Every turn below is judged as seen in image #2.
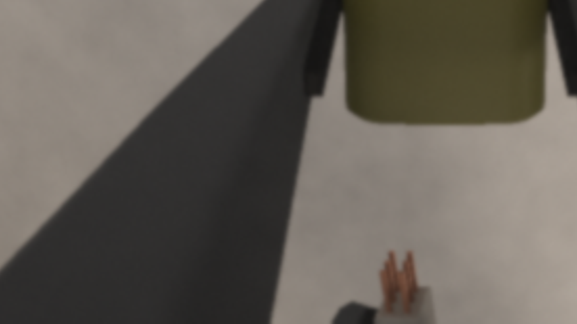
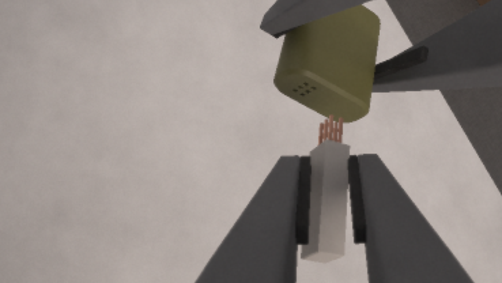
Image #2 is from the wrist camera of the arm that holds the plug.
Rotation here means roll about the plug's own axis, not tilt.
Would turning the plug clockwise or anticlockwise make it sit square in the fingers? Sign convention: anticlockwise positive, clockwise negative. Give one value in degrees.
27.6
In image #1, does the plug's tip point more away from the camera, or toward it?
toward
